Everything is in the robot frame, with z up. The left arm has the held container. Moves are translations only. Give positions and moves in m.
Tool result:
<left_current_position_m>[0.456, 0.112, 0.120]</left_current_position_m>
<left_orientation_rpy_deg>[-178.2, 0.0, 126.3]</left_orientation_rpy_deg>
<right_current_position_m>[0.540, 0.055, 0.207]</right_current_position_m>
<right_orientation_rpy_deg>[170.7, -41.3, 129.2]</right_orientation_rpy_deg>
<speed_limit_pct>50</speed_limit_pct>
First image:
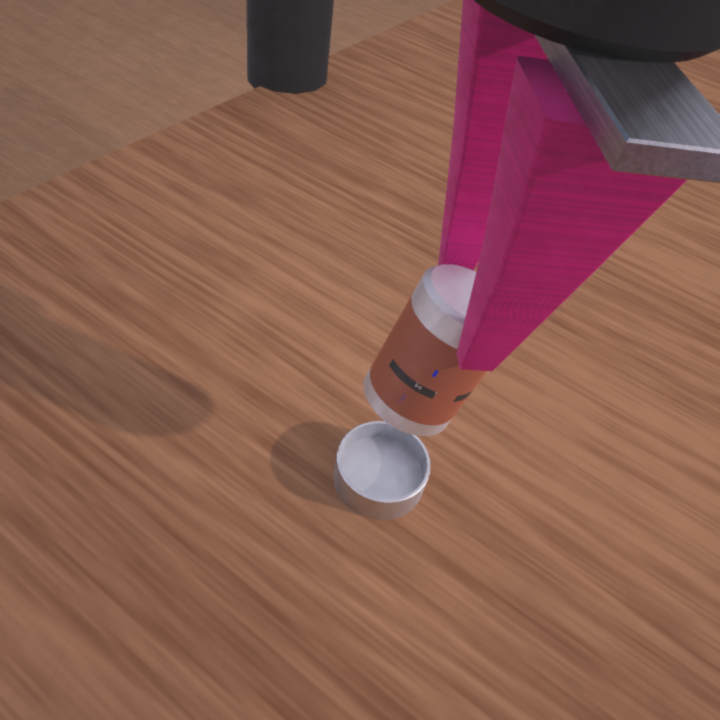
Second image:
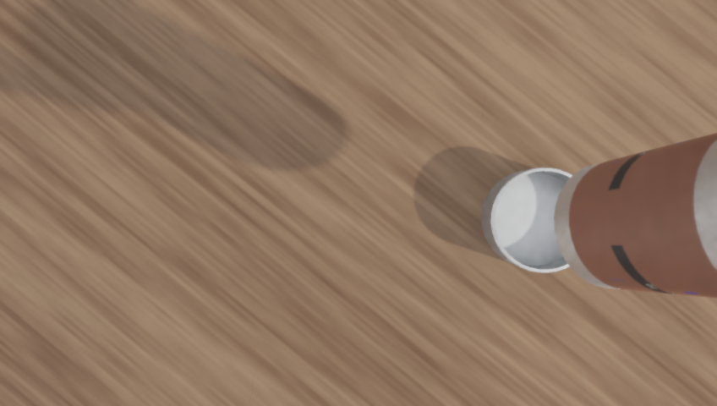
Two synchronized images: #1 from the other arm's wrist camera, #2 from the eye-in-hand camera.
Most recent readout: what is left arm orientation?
[-178.2, 0.0, 126.3]

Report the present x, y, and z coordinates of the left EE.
[0.456, 0.112, 0.120]
